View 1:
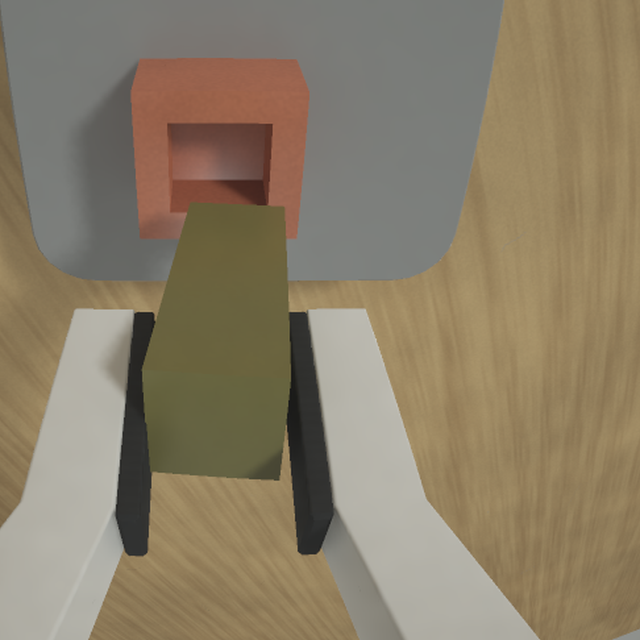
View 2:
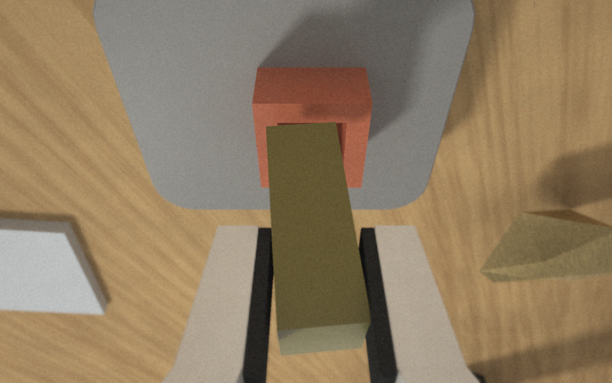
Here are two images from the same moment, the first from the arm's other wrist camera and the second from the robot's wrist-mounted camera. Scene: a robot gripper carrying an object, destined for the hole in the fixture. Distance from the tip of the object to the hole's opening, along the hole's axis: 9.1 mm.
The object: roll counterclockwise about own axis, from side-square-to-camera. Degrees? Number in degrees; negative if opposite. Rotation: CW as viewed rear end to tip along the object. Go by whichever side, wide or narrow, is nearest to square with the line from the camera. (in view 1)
4.1
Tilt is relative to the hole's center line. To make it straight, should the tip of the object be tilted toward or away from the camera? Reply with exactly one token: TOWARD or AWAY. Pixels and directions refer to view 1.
TOWARD
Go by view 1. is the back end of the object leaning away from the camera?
no
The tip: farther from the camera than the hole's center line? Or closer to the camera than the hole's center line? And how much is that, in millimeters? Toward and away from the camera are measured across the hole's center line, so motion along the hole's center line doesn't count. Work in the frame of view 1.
farther, 8.7 mm
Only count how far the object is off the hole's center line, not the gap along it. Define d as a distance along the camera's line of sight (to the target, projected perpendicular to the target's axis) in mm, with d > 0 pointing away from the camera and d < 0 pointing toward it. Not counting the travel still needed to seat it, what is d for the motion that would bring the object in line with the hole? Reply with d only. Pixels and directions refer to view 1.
-8.7
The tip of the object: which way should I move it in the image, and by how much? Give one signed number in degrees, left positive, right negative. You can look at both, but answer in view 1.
4.7°
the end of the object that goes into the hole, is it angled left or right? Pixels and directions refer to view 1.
right
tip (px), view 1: [236, 246]
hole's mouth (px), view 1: [219, 169]
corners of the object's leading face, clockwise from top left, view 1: [190, 202], [284, 206], [279, 288], [190, 283]
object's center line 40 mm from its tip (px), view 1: [215, 421]
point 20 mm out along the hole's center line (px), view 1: [222, 241]
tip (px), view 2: [300, 147]
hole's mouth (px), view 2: [311, 149]
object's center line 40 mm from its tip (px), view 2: [321, 332]
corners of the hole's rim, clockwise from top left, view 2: [277, 123], [347, 123], [342, 173], [280, 173]
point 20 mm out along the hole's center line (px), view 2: [312, 211]
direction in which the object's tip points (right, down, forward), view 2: [-0.09, -0.82, 0.57]
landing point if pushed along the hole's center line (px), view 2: [301, 121]
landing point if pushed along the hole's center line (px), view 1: [233, 214]
